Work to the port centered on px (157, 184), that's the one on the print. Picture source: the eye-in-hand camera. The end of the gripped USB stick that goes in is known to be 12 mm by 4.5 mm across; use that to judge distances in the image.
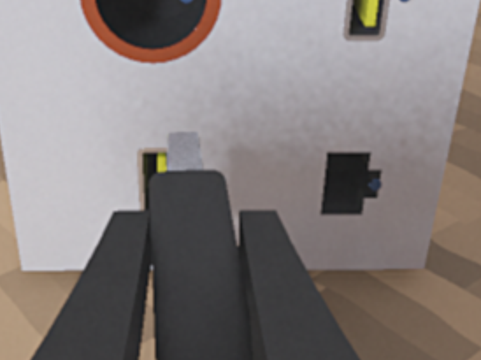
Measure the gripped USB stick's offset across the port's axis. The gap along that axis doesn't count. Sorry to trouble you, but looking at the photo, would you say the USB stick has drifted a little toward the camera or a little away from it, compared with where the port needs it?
toward
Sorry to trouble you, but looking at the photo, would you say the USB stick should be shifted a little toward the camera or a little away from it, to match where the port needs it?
away
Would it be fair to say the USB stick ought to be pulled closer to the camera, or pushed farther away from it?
pushed
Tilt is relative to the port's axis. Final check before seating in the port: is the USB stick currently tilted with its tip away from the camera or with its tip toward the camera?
It is tilted with its tip 4° toward the camera.
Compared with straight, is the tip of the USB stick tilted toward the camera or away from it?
The tip is tilted 4° toward the camera.
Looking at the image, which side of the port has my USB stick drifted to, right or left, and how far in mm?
Right, 3.9 mm
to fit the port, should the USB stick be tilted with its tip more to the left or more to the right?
right
